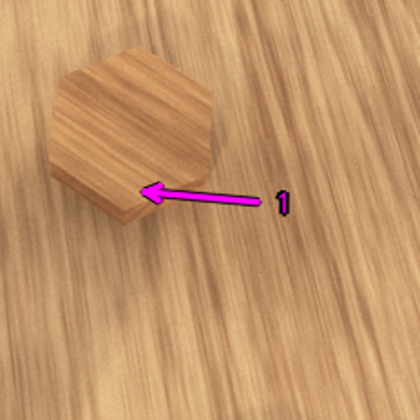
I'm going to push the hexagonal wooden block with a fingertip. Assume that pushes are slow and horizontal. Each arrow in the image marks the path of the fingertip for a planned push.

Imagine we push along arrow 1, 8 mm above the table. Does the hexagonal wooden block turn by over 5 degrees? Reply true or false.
true
